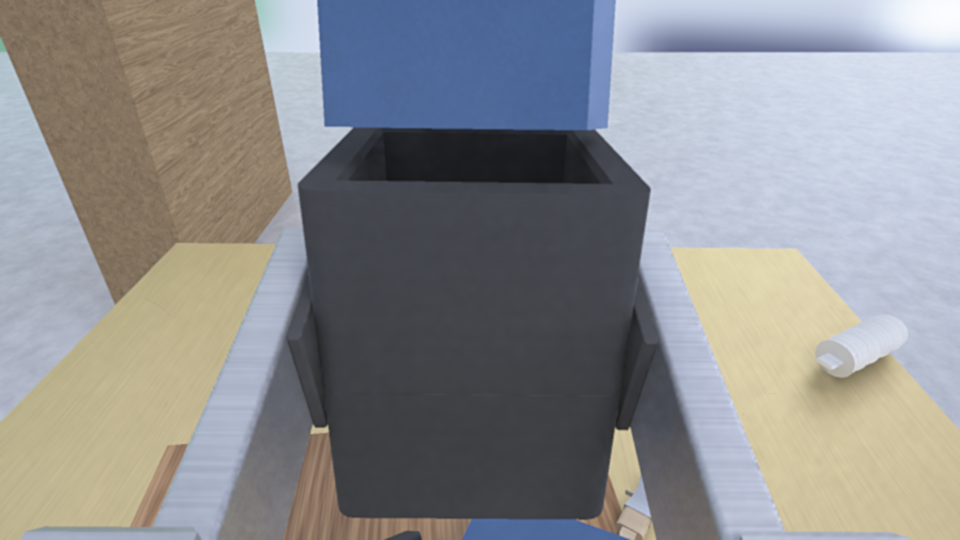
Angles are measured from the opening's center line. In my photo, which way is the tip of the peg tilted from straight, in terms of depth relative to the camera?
Toward the camera
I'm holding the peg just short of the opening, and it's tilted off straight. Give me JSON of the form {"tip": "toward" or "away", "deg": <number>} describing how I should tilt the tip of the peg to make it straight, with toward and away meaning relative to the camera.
{"tip": "away", "deg": 11}
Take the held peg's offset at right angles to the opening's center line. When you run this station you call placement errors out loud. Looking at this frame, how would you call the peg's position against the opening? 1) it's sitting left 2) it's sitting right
2
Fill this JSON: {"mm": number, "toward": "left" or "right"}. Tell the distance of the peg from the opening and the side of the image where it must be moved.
{"mm": 1.6, "toward": "left"}
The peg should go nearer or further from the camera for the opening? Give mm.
Further, 3.2 mm.
